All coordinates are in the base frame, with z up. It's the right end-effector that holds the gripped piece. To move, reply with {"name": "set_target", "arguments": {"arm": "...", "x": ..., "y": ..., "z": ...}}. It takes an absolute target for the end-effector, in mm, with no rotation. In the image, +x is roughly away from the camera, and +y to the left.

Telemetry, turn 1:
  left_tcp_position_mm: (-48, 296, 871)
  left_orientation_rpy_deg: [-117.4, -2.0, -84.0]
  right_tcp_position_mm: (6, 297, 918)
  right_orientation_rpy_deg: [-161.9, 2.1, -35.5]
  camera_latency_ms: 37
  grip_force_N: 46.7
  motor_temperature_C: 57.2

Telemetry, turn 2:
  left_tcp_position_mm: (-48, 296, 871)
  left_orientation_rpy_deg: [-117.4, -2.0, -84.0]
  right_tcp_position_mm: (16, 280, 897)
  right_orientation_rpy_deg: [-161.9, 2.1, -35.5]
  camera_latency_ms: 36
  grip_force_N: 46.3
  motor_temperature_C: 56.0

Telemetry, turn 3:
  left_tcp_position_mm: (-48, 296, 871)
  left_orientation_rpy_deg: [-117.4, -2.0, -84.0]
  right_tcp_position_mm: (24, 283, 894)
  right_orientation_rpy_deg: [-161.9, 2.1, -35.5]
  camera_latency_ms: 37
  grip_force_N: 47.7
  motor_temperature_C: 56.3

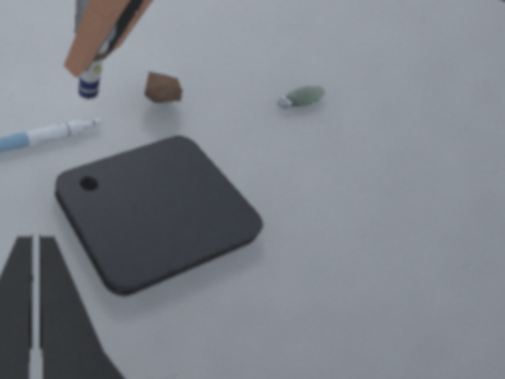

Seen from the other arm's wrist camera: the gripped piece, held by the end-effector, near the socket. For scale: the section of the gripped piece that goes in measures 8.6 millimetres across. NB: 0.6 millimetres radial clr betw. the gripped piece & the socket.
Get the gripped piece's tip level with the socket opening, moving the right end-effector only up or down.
{"name": "set_target", "arguments": {"arm": "right", "x": 24, "y": 283, "z": 826}}
